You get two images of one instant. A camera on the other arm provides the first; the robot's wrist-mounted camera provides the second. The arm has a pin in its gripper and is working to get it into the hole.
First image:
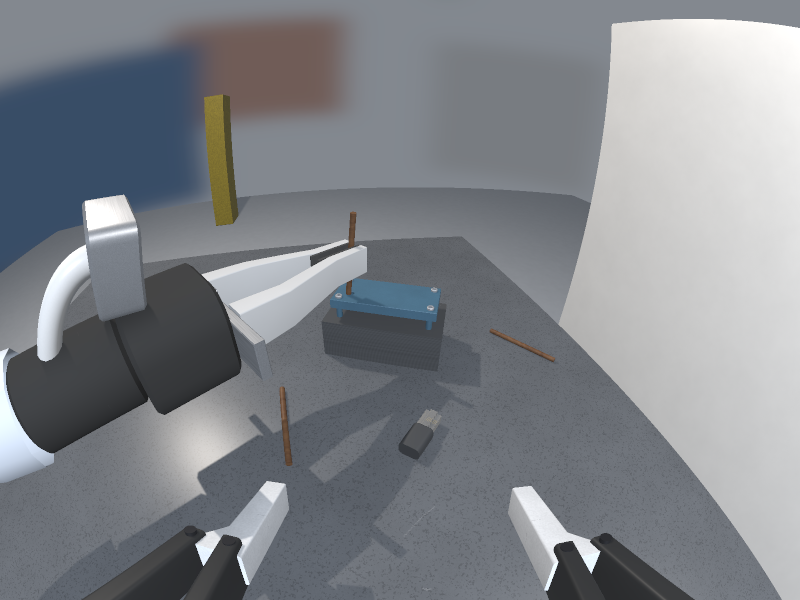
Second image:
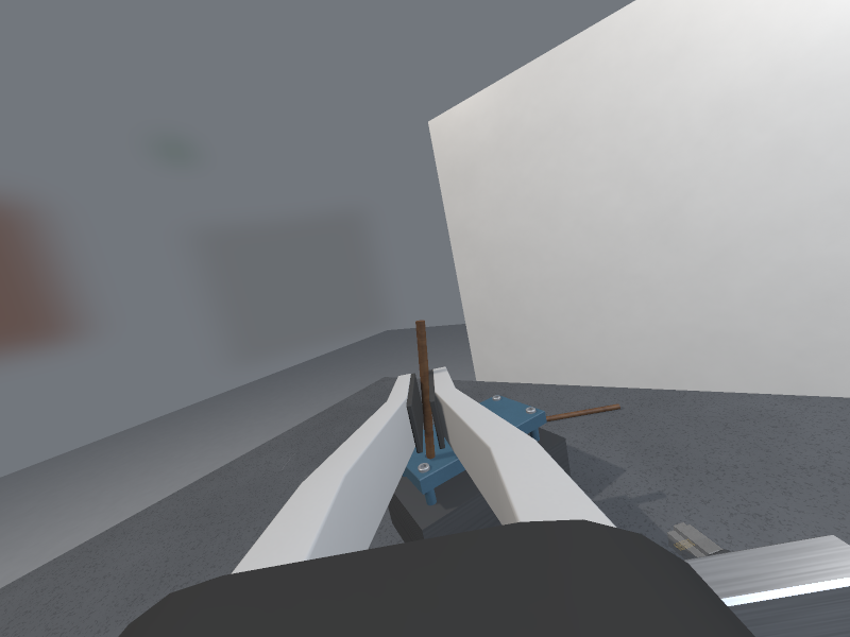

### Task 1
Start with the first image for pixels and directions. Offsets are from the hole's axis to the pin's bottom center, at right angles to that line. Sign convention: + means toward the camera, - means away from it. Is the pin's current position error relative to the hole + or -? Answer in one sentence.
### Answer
The error is +.
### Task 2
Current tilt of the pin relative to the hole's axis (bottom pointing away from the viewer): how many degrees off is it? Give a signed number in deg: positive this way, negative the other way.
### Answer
6
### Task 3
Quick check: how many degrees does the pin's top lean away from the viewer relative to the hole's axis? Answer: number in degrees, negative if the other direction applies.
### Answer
-6
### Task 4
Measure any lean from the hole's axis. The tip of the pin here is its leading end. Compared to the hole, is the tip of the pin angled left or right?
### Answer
Left.
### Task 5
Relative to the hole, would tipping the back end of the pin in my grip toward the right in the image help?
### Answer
No
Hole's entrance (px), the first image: [351, 292]
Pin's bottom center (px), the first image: [348, 293]
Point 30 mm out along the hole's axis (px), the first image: [350, 258]
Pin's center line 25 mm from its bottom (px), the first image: [350, 266]
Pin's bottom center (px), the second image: [430, 456]
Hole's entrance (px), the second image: [429, 454]
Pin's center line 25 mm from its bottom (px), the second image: [427, 409]
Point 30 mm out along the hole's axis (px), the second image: [417, 400]
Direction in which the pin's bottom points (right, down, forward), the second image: [0.07, 0.98, 0.18]
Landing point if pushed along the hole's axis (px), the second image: [431, 458]
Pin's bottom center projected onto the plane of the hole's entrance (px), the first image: [348, 294]
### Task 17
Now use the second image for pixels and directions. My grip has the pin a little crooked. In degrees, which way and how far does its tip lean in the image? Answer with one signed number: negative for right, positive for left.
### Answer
7°
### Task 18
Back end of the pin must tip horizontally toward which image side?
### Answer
Left
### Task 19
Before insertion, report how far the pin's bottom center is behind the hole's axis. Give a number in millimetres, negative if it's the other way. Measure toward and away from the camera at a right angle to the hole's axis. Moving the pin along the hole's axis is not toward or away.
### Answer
-3.8
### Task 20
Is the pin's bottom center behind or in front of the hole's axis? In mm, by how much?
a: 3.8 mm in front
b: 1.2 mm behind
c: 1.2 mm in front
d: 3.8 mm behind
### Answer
a
